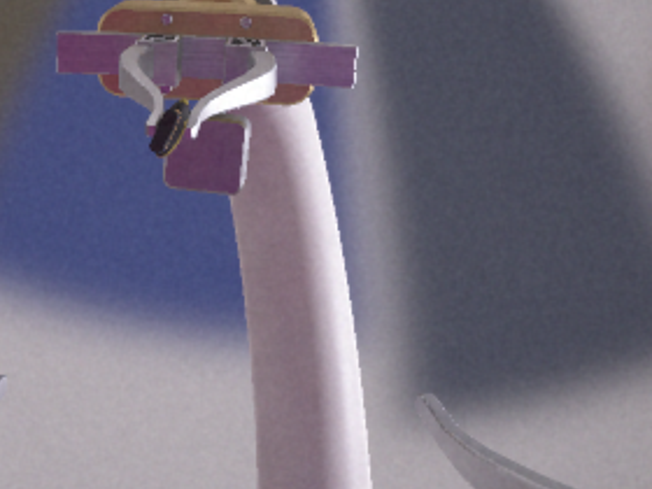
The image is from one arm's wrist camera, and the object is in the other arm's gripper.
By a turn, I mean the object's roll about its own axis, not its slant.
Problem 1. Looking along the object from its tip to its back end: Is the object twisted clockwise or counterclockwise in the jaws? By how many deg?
clockwise, 22°
